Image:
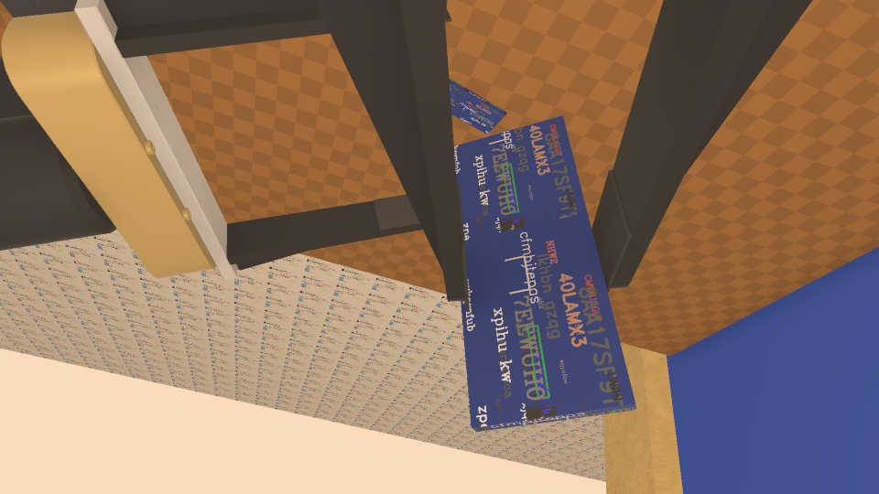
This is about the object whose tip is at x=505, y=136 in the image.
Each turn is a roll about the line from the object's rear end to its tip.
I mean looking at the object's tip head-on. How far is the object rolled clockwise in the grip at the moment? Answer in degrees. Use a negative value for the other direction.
15
